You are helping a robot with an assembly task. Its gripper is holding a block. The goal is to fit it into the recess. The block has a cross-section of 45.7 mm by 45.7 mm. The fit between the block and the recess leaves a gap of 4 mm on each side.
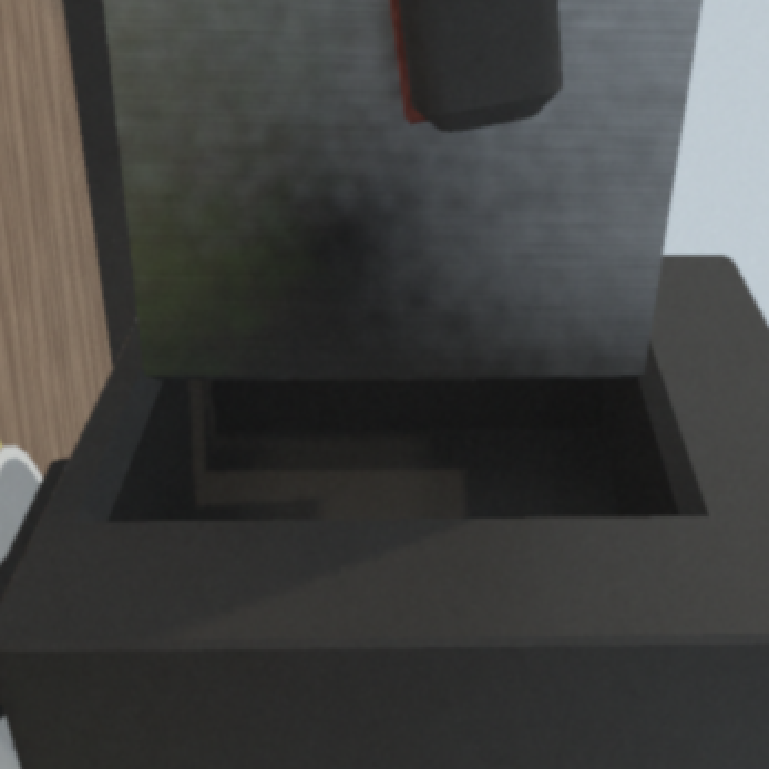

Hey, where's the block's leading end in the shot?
(387, 281)
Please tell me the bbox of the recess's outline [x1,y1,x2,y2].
[101, 272, 683, 509]
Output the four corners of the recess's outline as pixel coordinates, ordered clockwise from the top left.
(197, 274), (611, 272), (683, 504), (101, 509)
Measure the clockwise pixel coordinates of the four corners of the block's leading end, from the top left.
(197, 205), (554, 210), (630, 379), (157, 379)
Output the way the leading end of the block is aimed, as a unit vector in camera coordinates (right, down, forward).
[-0.05, 0.83, 0.56]
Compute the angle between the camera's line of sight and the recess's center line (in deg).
62.3
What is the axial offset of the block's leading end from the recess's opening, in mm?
9.8
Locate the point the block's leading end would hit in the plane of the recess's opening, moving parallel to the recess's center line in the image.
(390, 363)
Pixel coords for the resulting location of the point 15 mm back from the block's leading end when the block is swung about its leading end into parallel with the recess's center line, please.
(382, 143)
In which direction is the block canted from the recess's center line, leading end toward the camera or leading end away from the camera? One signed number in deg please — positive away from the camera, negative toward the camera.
0.5
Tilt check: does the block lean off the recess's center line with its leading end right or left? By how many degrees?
2.9 degrees left
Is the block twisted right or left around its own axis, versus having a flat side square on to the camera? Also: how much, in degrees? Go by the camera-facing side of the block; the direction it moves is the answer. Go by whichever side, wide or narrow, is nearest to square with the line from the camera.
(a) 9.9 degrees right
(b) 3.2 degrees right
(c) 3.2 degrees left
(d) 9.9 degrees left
b
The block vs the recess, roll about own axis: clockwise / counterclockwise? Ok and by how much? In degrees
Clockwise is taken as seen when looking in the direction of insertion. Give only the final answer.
4.6 degrees counterclockwise
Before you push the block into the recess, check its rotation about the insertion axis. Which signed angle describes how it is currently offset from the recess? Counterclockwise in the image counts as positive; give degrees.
+4.6°
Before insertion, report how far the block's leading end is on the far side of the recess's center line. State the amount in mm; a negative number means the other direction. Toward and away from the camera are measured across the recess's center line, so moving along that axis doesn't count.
1.8
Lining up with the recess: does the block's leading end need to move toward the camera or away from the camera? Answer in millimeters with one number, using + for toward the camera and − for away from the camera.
1.8
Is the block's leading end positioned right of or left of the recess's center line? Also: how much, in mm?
1.1 mm left
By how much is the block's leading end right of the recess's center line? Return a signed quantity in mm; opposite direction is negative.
-1.1
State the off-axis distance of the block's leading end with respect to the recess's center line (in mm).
2.1
